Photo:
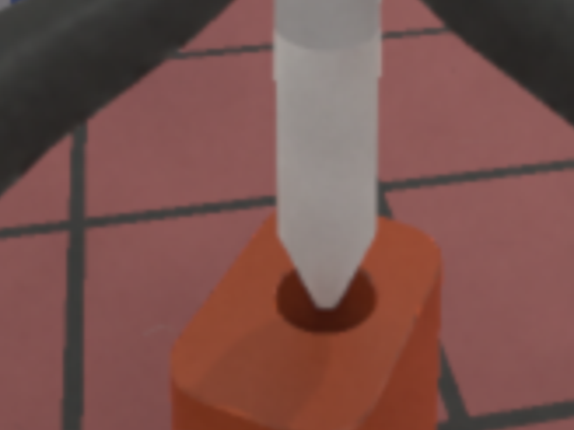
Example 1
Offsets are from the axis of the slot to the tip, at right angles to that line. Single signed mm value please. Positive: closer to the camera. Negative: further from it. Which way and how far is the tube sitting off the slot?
1.9
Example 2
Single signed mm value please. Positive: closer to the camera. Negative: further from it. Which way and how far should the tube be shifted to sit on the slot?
-1.9
